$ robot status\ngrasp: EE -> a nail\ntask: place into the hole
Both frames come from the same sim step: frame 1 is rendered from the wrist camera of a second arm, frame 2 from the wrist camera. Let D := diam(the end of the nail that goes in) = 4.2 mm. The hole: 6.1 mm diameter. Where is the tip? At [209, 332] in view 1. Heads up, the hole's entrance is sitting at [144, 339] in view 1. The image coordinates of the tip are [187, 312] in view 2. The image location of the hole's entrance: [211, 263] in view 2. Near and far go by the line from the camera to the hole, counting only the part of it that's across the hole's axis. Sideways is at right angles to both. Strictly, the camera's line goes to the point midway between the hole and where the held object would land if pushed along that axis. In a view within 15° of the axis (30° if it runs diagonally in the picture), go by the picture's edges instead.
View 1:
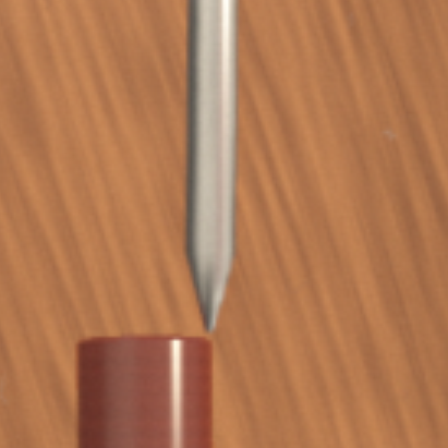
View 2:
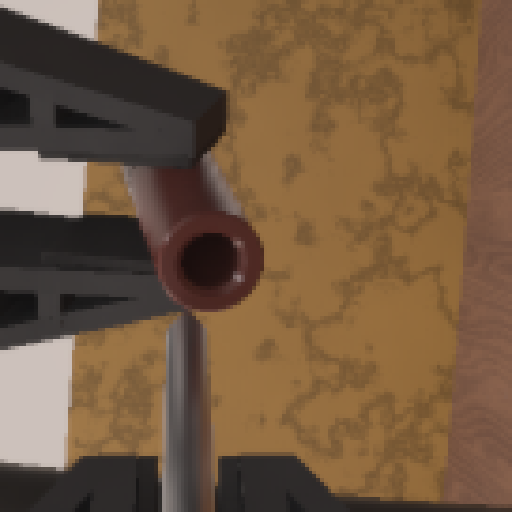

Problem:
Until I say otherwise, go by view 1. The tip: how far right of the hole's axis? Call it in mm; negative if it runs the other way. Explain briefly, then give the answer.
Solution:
Tip at [209, 332], hole at [144, 339]
Gap along the axis ≈ 0.4 mm
Pushed straight in, it lands at [209, 336]
Its miss has a component of 65.1 px right
Scale that way ≈ 12.42 px/mm
Offset = 65.1 / 12.42 = 5.2 mm
Answer: 5.2
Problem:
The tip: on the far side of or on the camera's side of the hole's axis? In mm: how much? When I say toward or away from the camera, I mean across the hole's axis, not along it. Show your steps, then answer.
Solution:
View 1: tip at [209, 332], hole at [144, 339]
View 2: tip at [187, 312], hole at [211, 263]
Let g be the gap along the axis, d the offset away from view 1's camera, and s the offset to the right in view 1
s ≈ 5.2 mm
In view 1 it looks 0.5 mm out along the axis: 1.0 g - 0.05 d = 0.5
In view 2 it looks -4.4 mm across the axis (right is positive): 0.91 d - 0.41 s = -4.4
Solving: g = 0.4 mm, d = -2.5 mm
Answer: Camera's side, 2.5 mm
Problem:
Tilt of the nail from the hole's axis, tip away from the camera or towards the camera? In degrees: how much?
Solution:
Away, 8°
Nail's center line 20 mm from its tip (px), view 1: [212, 81]
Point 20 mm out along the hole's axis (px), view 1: [142, 98]
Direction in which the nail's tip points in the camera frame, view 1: [-0.01, 0.99, 0.12]
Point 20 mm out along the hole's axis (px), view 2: [244, 335]
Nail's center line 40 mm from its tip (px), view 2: [188, 500]
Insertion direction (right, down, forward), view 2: [-0.16, -0.33, 0.93]
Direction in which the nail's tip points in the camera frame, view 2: [-0.03, -0.35, 0.94]
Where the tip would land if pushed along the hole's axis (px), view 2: [186, 311]
